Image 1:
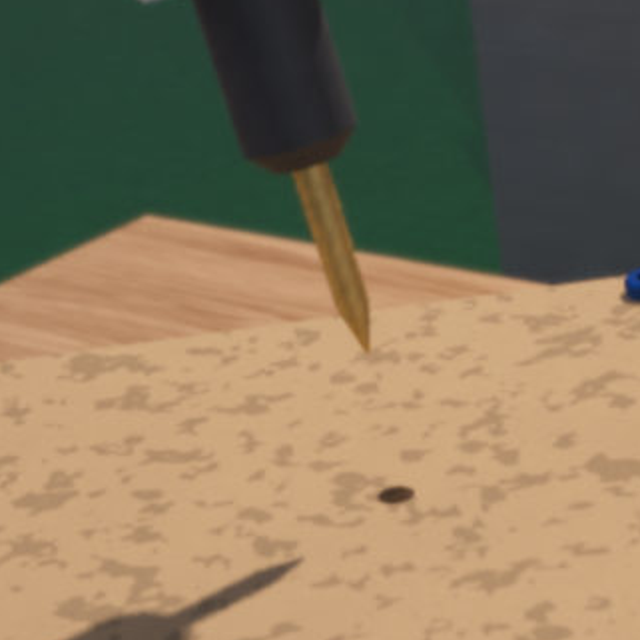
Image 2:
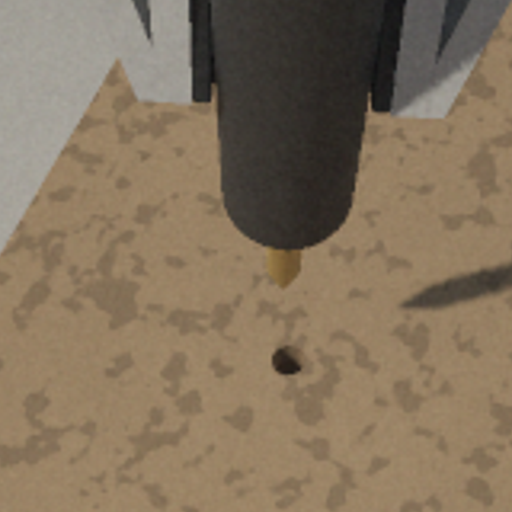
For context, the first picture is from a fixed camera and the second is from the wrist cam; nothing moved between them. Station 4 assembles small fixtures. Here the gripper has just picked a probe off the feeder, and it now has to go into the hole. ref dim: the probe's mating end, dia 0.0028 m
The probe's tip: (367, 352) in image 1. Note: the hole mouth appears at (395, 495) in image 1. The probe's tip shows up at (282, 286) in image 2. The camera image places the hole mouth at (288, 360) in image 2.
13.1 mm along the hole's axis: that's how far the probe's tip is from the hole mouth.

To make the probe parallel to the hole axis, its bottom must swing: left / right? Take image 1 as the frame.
Left

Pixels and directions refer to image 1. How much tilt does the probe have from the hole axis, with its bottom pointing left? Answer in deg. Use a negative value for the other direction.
-9

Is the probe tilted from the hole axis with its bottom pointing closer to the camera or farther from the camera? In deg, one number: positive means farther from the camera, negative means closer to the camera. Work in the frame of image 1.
-9

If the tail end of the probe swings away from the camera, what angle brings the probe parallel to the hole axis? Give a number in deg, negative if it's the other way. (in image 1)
-9

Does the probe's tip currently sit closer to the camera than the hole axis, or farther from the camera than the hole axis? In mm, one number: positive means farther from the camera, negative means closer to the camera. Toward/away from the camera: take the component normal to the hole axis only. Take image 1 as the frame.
0.2

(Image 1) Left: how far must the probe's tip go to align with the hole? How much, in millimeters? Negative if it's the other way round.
-0.6
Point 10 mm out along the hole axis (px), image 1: (380, 387)
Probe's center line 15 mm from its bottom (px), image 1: (312, 178)
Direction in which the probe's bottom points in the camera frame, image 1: [0.28, 0.92, 0.27]
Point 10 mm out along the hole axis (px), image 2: (280, 302)
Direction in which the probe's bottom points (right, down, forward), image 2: [-0.05, 0.26, 0.96]
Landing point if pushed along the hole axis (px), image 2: (293, 364)
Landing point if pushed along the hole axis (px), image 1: (389, 494)

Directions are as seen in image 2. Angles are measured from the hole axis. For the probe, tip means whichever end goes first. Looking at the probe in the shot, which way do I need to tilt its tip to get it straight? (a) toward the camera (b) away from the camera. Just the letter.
a

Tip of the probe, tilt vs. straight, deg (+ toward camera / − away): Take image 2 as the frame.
-12°

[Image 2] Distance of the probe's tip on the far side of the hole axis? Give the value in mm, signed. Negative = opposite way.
-0.5

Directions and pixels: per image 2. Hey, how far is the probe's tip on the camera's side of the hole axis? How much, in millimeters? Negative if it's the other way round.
0.5
